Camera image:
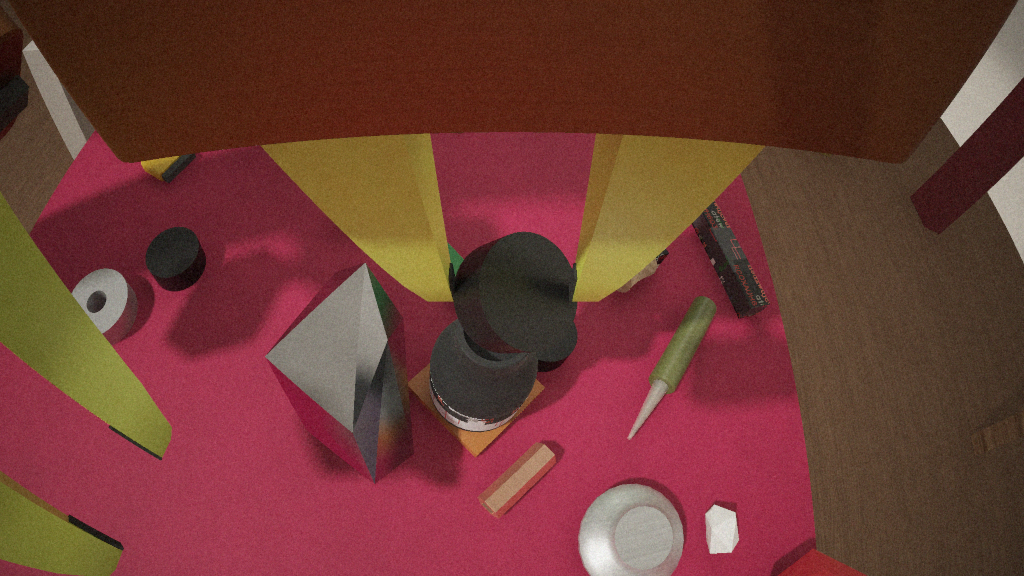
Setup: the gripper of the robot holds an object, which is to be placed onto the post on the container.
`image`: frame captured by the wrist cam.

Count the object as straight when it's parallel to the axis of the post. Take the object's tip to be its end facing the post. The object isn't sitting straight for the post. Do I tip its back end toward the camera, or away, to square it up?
Away
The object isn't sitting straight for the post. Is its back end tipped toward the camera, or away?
Toward
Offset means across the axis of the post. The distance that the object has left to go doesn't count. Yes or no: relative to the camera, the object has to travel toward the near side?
No
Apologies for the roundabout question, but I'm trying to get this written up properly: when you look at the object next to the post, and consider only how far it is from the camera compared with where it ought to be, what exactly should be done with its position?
Move it farther from the camera
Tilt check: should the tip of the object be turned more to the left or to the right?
right
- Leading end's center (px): (502, 297)
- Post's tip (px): (496, 330)
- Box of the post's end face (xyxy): [458, 296, 533, 366]
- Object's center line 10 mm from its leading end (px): (520, 293)
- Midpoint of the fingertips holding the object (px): (512, 295)
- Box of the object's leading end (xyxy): [452, 243, 546, 353]
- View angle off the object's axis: 33°
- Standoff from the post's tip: 30.1 mm
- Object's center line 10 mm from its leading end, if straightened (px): (507, 282)
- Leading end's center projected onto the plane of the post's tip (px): (490, 333)
